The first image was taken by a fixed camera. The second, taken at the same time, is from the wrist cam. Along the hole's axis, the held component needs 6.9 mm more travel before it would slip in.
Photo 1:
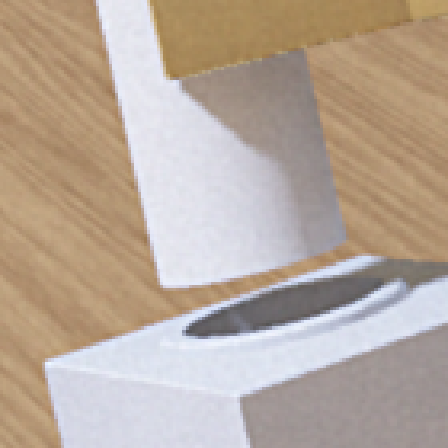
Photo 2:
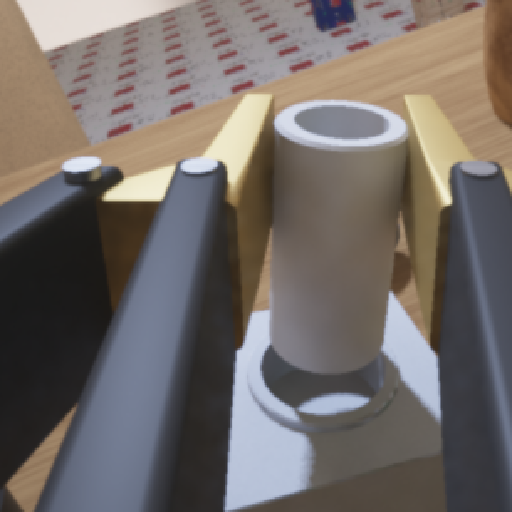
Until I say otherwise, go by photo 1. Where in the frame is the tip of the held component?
[254, 260]
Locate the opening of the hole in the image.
[283, 306]
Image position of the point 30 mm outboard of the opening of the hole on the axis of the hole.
[233, 87]
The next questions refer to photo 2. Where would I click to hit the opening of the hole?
[323, 364]
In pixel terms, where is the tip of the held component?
[326, 331]
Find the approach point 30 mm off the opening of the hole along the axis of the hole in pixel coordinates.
[327, 245]
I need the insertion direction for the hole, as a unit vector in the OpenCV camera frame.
[-0.03, 0.93, 0.37]
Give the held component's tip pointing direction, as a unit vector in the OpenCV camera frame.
[-0.06, 0.92, 0.38]
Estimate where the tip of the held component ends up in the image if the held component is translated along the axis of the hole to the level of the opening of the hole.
[325, 356]
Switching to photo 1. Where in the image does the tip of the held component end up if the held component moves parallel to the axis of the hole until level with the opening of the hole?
[265, 311]
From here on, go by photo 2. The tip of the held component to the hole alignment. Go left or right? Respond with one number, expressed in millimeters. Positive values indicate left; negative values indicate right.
0.4
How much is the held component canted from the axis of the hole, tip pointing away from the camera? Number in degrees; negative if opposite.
0
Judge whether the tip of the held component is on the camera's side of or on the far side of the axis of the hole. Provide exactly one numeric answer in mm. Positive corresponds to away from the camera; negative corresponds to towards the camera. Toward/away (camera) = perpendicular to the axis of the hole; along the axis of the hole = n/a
2.3
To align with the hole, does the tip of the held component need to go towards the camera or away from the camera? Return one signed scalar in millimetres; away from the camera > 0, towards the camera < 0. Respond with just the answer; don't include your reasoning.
-2.3
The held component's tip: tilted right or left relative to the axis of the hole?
left
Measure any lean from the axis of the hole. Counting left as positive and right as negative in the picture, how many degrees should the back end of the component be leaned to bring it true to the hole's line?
2°
